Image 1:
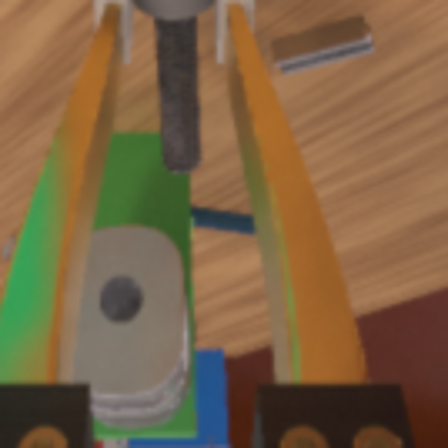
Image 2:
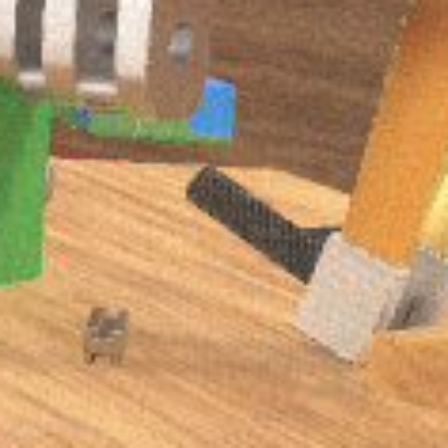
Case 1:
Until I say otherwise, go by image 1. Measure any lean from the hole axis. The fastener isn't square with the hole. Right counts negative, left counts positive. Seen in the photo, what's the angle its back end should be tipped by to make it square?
5°

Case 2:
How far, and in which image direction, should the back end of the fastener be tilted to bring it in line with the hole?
5° to the left

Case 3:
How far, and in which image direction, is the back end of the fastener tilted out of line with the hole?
5° to the right

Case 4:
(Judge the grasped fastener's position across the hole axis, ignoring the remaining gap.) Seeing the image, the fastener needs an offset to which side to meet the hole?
The left

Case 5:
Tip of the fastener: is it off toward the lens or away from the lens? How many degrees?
Toward the lens, 24°

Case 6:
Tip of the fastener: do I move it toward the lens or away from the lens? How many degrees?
Away from the lens, 24°

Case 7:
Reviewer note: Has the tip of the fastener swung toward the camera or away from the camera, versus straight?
The tip has swung 24° toward the camera.

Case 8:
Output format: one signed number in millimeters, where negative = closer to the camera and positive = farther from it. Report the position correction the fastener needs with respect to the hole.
-23.2
